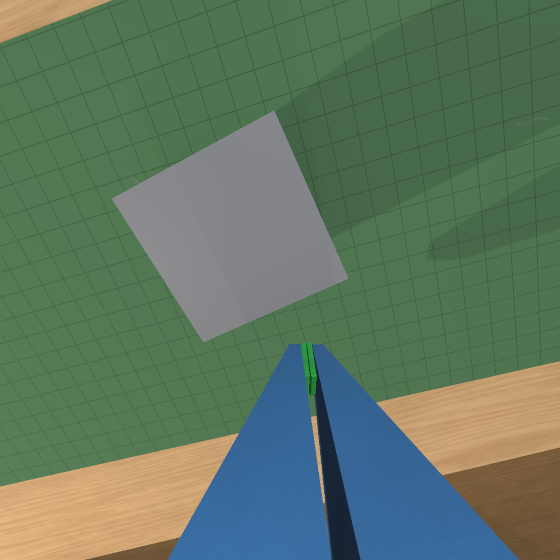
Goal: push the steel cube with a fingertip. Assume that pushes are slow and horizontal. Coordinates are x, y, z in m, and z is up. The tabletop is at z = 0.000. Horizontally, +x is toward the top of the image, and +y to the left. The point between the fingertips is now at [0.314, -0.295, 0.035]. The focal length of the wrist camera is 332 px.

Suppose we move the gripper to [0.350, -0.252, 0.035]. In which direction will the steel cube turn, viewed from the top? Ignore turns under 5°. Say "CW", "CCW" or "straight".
CW

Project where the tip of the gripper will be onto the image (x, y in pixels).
[185, 260]

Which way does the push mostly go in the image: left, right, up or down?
left

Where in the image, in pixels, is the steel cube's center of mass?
[244, 224]
